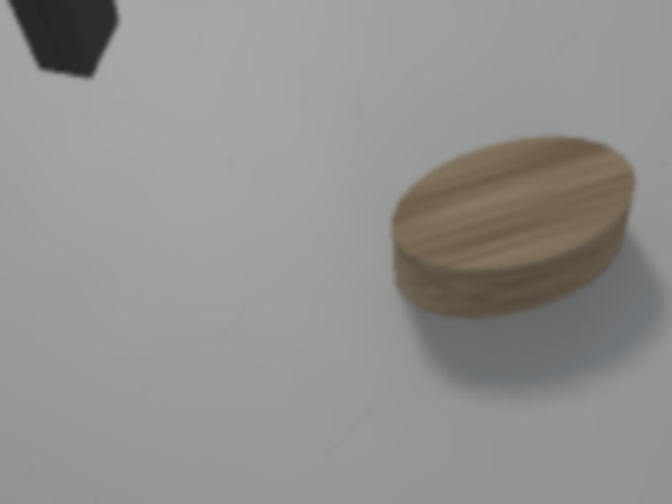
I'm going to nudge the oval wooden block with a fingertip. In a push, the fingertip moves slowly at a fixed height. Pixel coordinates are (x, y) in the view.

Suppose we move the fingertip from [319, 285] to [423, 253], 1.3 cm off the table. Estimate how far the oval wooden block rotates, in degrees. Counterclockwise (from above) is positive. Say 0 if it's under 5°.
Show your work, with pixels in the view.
In the view, it goes mostly right.
The center of mass is at [512, 227].
The push's line passes through the center of mass.
Pushing right, through the center of mass, slides it with almost no turn.
Answer: 0
